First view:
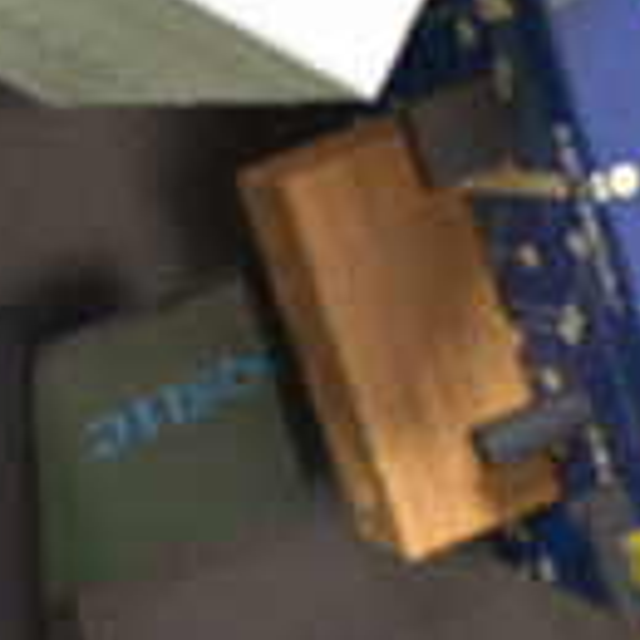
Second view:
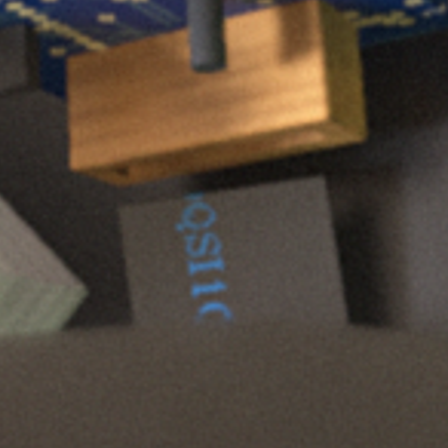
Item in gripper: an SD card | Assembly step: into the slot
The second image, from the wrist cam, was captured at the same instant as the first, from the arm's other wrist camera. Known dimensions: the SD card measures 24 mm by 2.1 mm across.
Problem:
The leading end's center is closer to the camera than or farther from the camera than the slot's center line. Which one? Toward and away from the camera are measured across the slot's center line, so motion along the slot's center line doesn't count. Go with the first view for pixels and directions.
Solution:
Farther

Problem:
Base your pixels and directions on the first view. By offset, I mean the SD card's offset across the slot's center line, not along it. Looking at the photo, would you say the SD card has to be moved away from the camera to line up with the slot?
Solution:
No

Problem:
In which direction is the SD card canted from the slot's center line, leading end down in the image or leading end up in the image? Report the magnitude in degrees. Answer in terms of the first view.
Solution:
1° up

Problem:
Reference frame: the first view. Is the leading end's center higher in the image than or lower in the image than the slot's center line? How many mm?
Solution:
0.5 mm higher

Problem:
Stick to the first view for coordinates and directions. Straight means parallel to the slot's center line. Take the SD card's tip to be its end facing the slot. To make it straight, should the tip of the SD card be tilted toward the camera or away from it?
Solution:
The tip should be tilted 6° away from the camera.

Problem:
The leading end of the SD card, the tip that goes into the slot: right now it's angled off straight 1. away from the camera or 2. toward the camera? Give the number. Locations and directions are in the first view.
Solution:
2

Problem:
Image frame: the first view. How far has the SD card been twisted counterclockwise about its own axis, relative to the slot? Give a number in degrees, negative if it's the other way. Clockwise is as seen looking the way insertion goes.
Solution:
-26

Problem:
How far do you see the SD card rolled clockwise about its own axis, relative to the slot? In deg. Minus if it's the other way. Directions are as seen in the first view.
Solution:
26
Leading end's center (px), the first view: [272, 383]
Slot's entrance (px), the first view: [322, 367]
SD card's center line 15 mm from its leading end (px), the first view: [105, 456]
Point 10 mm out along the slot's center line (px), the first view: [213, 414]
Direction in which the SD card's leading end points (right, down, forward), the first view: [0.92, -0.40, 0.03]
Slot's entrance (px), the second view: [216, 155]
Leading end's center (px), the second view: [220, 191]
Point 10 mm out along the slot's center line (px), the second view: [222, 239]
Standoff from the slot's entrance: 4.2 mm
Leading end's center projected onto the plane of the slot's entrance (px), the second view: [218, 157]
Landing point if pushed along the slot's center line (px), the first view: [317, 363]

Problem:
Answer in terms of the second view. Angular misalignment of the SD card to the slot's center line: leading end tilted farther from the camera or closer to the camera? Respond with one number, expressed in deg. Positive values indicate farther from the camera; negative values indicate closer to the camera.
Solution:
-4

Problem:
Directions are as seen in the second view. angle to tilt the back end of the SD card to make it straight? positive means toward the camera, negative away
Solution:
+4°
